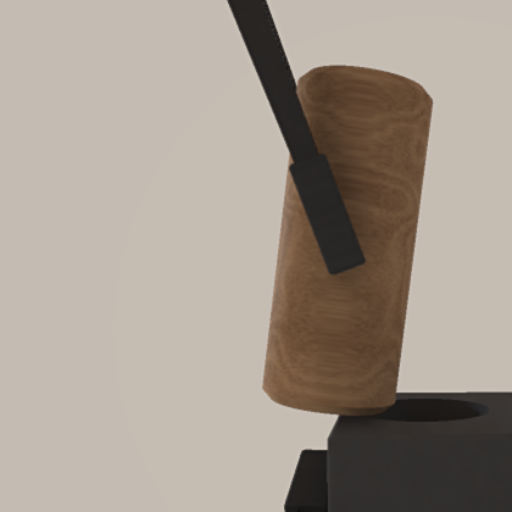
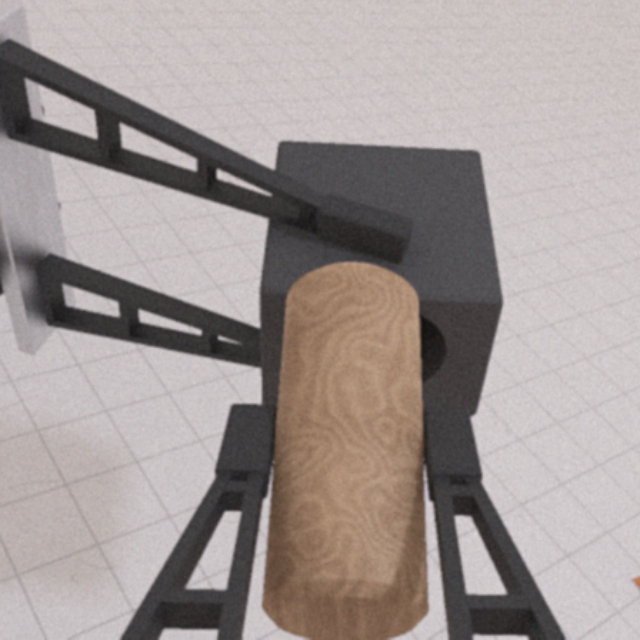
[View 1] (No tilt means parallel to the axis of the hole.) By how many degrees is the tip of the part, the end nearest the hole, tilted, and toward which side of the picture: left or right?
8° to the left

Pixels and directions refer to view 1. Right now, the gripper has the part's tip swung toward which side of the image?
Left

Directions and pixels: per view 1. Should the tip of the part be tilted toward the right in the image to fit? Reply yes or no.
yes

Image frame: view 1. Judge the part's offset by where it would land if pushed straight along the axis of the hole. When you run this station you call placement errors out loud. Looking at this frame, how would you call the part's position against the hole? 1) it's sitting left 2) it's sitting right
1

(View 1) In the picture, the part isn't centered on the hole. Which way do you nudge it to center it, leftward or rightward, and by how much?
Rightward, 21 mm

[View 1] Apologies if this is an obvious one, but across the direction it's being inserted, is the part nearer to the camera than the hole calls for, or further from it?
nearer
